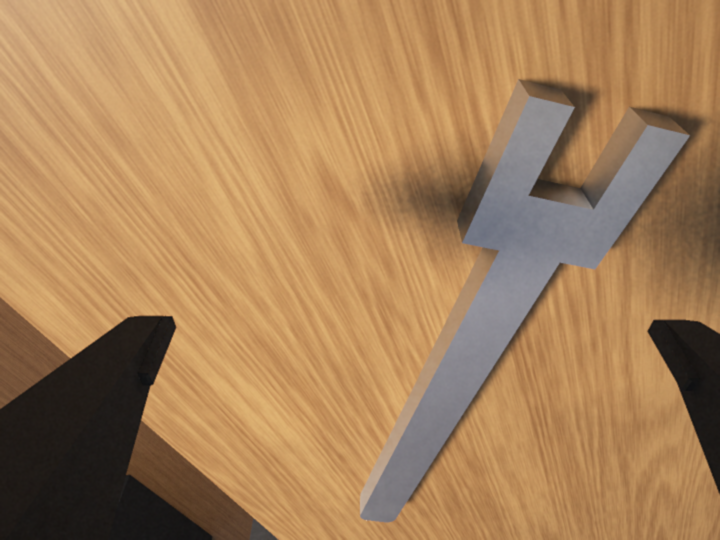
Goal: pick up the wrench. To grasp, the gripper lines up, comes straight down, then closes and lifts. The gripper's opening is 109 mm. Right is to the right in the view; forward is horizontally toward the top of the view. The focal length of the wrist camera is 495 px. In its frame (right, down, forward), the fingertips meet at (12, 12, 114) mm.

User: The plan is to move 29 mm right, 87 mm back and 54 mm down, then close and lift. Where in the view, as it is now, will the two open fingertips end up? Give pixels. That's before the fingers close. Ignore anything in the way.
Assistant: (328, 370) and (585, 373)

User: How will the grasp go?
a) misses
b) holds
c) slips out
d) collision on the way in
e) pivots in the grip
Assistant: b

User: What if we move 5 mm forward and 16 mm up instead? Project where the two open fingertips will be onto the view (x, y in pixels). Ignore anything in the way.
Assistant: (145, 361) and (694, 366)

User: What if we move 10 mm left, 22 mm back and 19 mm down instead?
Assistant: (180, 325) and (558, 328)
